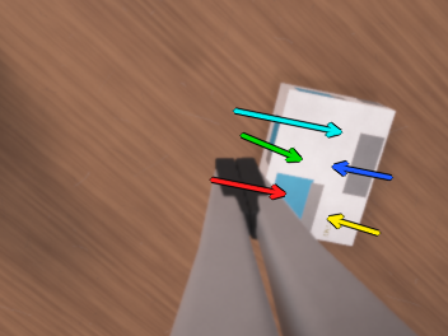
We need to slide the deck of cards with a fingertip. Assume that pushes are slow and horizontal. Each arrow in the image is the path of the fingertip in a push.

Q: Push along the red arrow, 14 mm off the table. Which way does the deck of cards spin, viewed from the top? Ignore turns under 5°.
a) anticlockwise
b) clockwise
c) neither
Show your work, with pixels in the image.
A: The push goes from (212, 179) to (283, 193).
In the image, it goes mostly right.
The center of mass is at (316, 163).
The push's line passes below the center of mass.
Pushing right, below the center of mass, turns it counterclockwise.
Answer: a
